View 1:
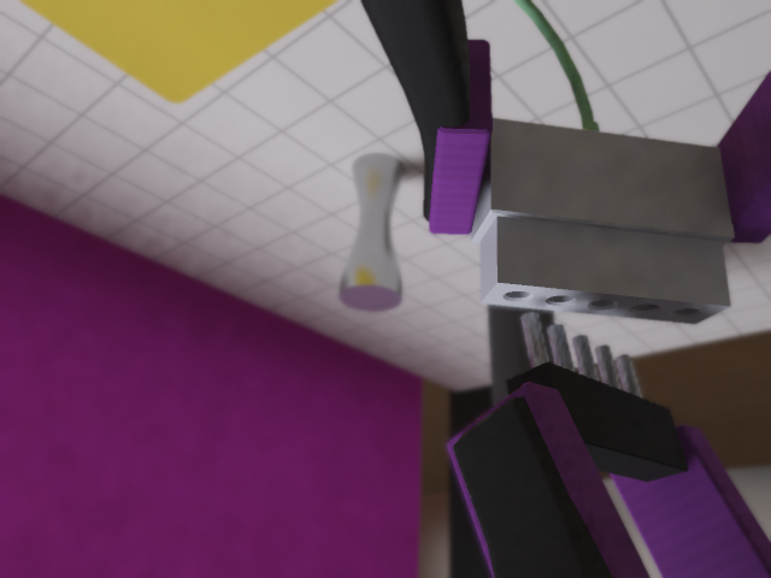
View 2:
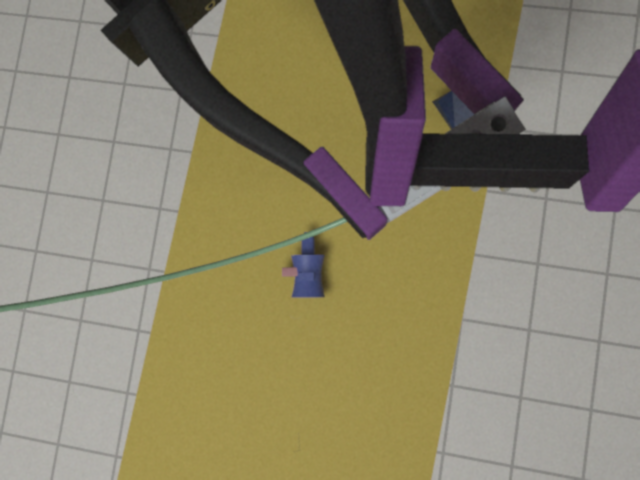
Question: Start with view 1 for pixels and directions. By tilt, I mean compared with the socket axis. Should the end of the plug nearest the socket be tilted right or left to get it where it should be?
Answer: right
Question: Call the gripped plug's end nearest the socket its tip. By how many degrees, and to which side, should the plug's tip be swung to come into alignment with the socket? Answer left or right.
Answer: 10 degrees, right
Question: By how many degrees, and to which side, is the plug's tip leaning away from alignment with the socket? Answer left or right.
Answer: 10 degrees, left
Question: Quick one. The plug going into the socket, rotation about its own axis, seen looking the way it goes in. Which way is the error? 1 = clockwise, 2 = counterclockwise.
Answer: 1
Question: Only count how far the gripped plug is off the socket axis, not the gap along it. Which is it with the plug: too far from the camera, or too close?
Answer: Too far from the camera, 10 mm.
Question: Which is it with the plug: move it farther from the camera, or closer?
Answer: Move it closer to the camera, 10 mm.
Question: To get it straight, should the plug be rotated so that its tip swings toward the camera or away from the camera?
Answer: Toward the camera
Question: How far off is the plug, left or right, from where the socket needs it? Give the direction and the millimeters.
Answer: 5 mm left
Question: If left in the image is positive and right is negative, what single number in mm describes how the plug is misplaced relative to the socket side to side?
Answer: +5 mm
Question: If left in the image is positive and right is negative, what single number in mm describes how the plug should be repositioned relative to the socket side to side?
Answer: -5 mm
